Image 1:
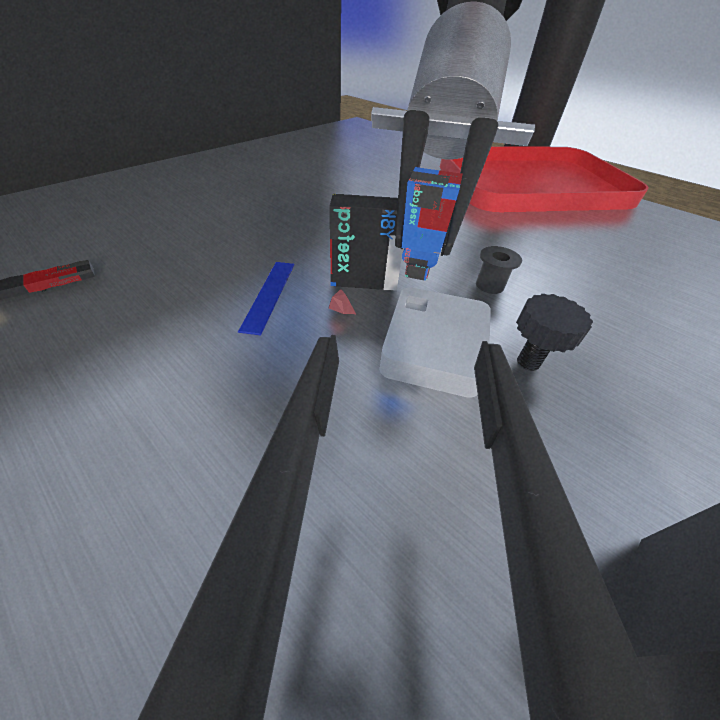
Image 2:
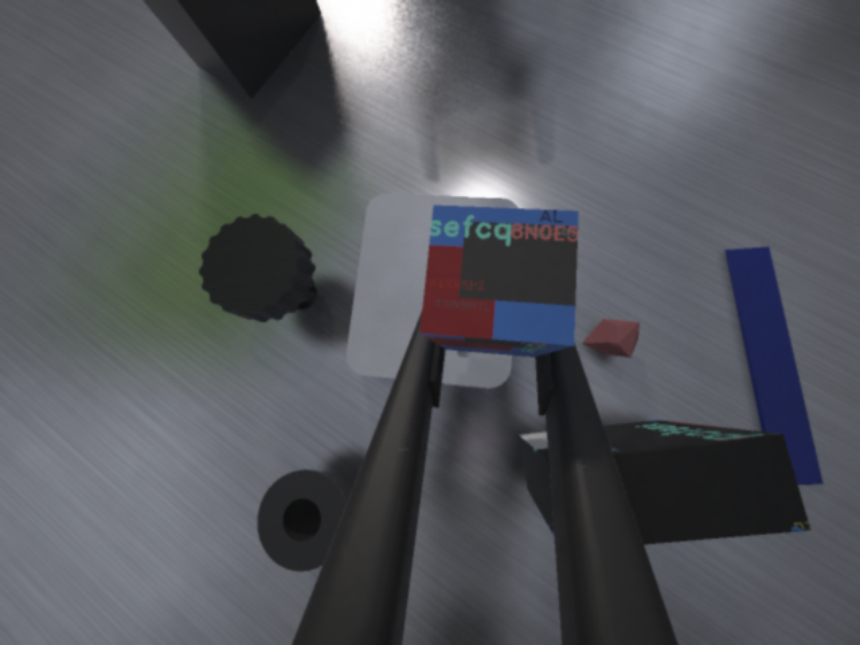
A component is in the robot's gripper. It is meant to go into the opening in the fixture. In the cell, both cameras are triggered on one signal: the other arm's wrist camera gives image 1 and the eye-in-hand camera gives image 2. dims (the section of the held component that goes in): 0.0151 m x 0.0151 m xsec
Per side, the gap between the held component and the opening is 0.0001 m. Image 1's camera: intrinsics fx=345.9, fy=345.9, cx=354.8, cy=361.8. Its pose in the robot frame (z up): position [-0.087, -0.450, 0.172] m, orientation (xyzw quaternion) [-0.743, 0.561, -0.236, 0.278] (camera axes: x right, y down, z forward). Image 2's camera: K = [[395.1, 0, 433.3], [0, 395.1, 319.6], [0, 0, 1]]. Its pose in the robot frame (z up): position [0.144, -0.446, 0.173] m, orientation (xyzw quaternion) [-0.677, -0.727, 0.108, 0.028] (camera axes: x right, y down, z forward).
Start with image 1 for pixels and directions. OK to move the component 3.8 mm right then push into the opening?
Yes. It's already straight, so go ahead.
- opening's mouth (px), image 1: (416, 303)
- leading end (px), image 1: (417, 273)
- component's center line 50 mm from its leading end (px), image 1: (432, 197)
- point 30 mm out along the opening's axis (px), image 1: (424, 267)
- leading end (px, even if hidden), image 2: (489, 328)
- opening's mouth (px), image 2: (477, 338)
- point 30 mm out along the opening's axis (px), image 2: (478, 324)
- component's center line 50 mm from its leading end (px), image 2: (497, 286)
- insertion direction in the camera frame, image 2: [0.11, 0.19, 0.98]
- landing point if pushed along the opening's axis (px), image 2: (487, 339)
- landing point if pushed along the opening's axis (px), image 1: (411, 302)
